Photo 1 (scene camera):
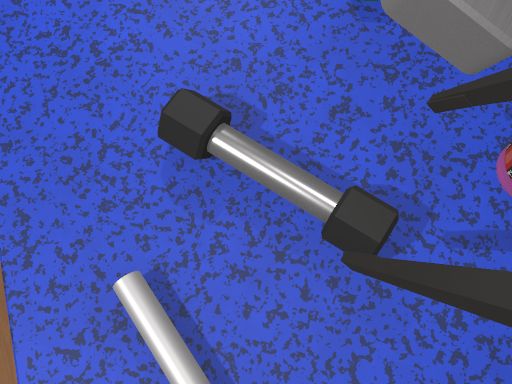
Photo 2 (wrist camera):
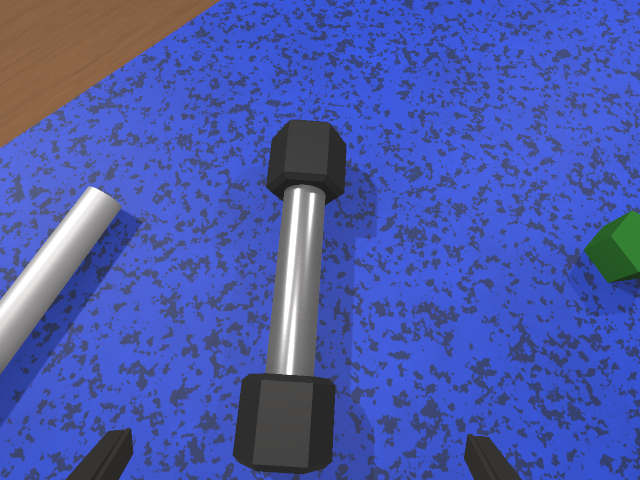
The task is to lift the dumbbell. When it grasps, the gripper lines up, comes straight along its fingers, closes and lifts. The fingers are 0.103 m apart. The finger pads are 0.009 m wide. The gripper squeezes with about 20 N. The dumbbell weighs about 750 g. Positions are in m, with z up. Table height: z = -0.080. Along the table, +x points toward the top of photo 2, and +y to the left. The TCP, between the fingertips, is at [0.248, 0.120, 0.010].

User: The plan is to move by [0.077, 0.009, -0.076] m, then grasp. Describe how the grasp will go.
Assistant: It's held firmly, and lifts cleanly.
